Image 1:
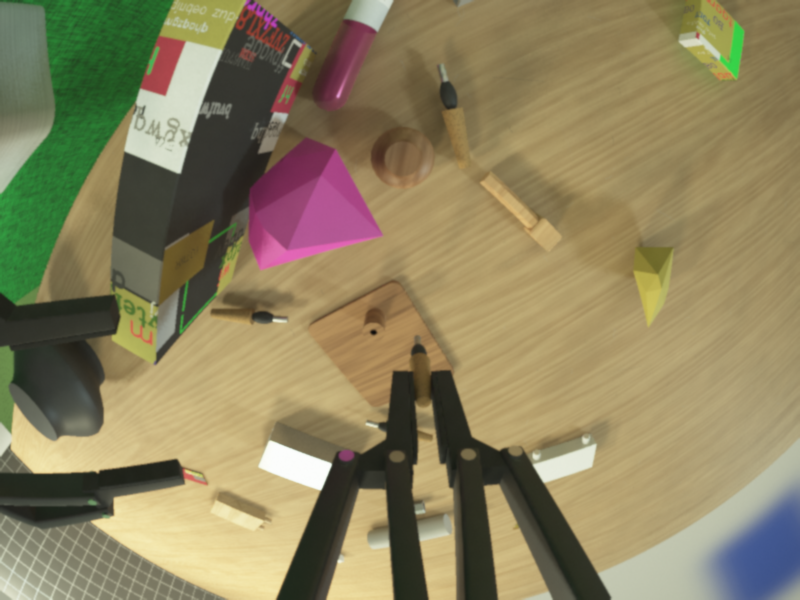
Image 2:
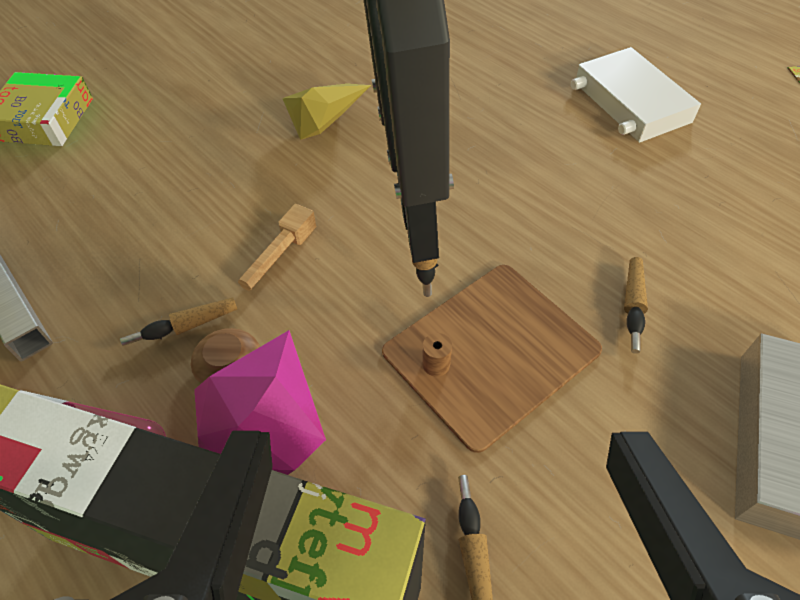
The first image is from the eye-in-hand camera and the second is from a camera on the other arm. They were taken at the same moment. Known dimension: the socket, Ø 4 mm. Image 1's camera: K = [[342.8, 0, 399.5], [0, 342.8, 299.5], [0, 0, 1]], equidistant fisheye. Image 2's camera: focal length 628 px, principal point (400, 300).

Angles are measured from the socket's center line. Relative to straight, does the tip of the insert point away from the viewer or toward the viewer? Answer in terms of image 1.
away
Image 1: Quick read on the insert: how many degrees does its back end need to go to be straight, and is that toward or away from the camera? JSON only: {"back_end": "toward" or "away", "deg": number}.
{"back_end": "away", "deg": 4}
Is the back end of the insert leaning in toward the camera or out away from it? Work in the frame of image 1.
toward
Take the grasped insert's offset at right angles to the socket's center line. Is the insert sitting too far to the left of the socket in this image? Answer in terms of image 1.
No
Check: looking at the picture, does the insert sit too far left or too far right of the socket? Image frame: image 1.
Too far right
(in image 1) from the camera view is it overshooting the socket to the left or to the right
to the right
